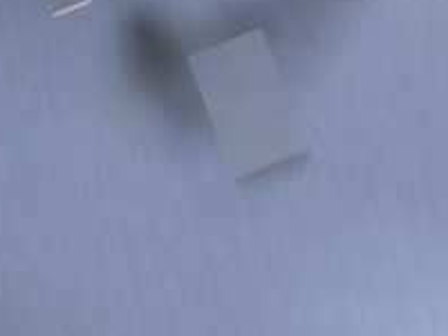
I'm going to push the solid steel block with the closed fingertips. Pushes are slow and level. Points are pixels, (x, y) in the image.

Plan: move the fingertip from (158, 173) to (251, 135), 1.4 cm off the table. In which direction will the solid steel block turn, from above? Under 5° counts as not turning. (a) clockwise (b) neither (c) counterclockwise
c

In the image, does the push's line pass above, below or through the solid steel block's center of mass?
Below it

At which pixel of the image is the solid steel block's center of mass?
(250, 107)

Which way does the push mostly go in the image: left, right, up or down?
right
